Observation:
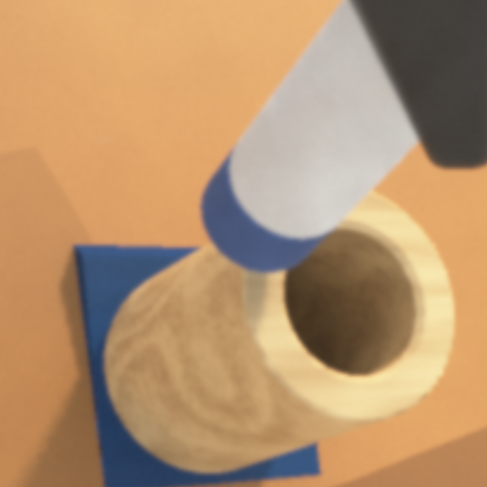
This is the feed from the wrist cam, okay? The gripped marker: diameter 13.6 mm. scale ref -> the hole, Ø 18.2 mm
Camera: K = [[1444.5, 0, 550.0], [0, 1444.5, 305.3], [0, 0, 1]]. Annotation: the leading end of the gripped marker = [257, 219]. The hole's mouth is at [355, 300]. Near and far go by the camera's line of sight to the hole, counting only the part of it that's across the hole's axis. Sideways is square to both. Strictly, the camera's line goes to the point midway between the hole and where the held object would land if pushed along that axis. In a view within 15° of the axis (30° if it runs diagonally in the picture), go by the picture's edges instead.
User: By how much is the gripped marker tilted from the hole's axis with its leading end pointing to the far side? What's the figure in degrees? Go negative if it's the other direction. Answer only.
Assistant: 4

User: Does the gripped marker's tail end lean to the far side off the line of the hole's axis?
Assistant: no

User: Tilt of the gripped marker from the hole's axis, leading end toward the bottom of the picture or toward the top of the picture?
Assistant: down

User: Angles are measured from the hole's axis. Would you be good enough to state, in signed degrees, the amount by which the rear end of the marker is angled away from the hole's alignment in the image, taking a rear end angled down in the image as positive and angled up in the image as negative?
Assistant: -9°

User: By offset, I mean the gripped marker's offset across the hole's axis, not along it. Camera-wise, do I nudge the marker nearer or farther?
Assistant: farther

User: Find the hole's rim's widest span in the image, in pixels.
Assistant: 154 px

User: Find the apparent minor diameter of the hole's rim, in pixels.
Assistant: 127 px

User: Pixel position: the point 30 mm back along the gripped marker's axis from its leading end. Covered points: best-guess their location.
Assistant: [359, 99]

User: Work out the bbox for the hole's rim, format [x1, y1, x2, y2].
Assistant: [286, 226, 419, 374]

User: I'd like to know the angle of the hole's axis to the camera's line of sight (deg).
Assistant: 35°

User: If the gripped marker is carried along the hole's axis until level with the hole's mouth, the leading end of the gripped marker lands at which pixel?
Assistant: [247, 225]

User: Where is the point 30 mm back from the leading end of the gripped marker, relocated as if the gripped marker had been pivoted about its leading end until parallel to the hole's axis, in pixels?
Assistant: [402, 132]
